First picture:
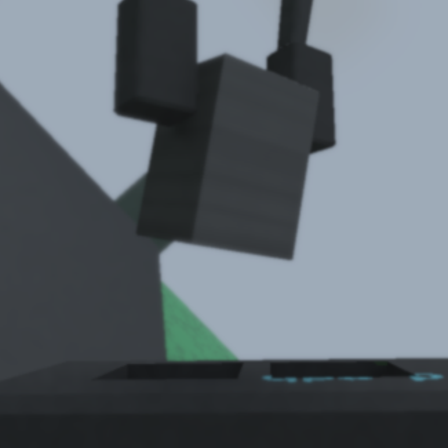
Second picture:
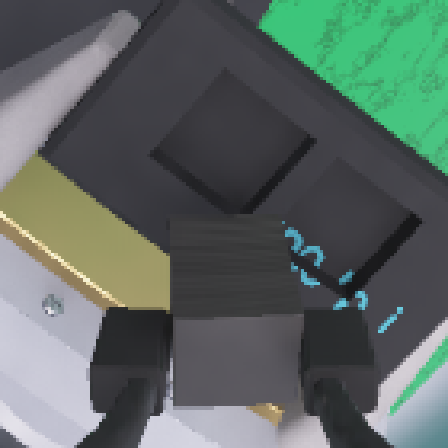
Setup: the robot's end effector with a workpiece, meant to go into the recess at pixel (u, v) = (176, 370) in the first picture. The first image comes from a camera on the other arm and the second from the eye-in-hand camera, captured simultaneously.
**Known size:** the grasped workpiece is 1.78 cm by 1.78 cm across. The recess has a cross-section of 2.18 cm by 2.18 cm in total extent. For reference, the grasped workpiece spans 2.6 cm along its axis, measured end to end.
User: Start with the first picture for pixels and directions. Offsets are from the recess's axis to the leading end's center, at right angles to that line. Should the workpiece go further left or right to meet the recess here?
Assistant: left
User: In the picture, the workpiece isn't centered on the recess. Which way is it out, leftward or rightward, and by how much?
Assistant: Rightward, 5.6 mm
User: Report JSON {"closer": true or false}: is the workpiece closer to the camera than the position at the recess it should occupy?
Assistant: {"closer": true}
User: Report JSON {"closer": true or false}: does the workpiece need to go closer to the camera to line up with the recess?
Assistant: {"closer": false}
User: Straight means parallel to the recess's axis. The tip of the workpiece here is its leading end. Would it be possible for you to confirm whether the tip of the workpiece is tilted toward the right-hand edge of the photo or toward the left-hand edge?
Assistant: It is tilted toward the left-hand edge.
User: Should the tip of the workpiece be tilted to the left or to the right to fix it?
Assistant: The tip should be tilted to the right.
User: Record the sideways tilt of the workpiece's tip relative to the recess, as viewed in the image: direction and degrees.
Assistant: Left, 9°
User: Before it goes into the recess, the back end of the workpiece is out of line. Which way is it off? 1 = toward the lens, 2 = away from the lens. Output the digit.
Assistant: 1
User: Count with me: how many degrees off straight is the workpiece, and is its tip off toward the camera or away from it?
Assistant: 6 degrees, away from the camera.
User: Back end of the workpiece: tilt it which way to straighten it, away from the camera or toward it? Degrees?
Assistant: Away from the camera, 6°
